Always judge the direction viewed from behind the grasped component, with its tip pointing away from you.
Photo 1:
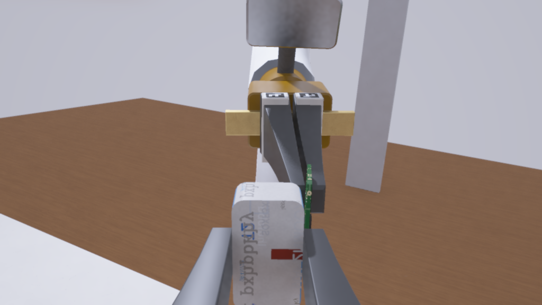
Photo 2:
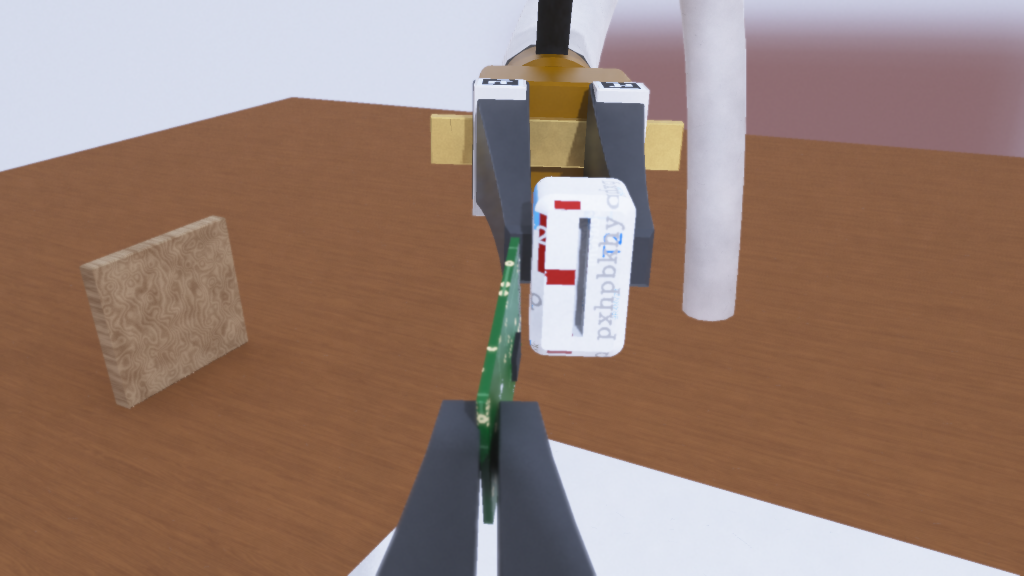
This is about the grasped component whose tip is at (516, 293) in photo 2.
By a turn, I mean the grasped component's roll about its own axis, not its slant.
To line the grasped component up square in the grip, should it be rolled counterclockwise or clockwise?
clockwise
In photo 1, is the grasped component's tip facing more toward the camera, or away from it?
toward
